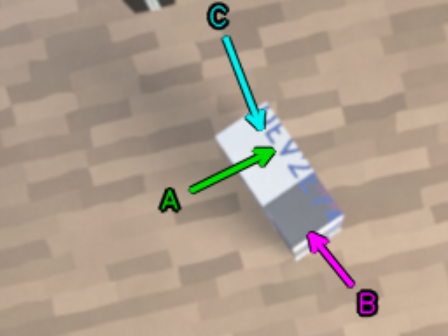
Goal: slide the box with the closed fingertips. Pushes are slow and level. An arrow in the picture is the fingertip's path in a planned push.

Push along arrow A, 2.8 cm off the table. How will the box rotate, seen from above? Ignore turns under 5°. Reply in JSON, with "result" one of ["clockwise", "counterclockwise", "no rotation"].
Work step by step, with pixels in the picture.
The push goes from (192, 190) to (271, 151).
In the picture, it goes mostly right.
The center of mass is at (282, 186).
The push's line passes above the center of mass.
Pushing right, above the center of mass, turns it clockwise.
Answer: {"result": "clockwise"}
